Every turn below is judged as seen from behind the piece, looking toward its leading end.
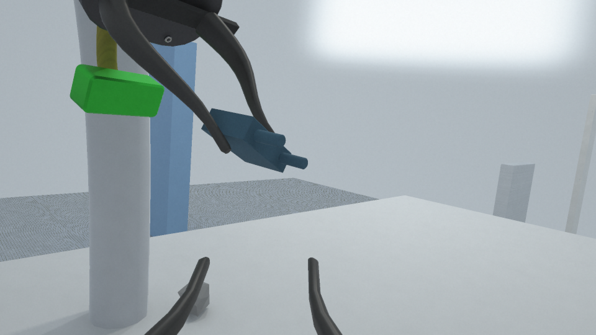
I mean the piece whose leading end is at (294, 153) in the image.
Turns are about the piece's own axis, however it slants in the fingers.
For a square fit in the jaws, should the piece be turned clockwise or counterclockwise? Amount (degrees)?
Clockwise, 27.0°

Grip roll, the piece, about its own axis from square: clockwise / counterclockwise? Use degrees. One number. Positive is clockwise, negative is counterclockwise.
-27.0
